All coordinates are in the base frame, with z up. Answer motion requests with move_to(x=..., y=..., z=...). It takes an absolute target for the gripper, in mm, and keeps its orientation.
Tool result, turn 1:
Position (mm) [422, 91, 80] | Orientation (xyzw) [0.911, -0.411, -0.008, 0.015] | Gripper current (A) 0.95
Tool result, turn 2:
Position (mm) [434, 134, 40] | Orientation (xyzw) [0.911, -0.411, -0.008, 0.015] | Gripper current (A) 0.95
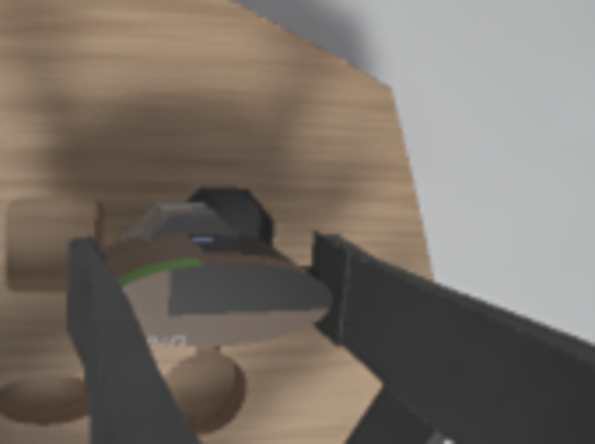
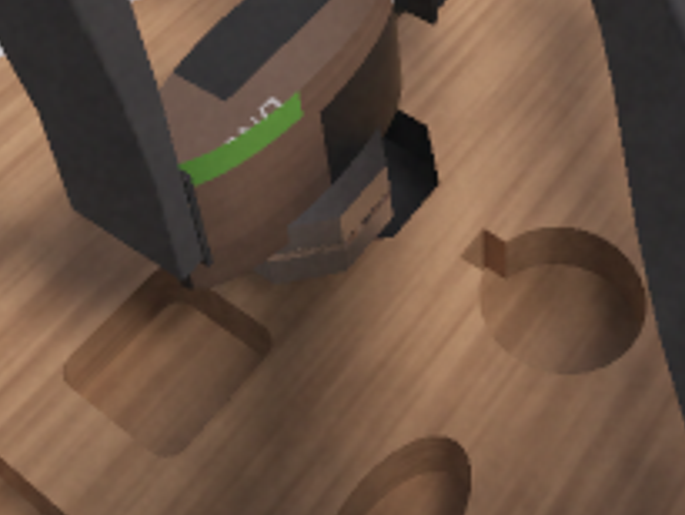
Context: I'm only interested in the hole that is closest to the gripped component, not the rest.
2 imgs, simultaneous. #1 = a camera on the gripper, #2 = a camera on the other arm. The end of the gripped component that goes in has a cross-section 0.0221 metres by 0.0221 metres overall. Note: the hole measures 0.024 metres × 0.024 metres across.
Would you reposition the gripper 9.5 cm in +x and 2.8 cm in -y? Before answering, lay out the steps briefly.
Now at [434, 134, 40]
Move by [95, -28, 0]
x: 434 + 95 = 529
y: 134 - 28 = 106
z: 40 + 0 = 40
So: move_to(x=529, y=106, z=40)
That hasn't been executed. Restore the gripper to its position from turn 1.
move_to(x=422, y=91, z=80)
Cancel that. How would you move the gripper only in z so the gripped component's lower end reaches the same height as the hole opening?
move_to(x=434, y=134, z=37)
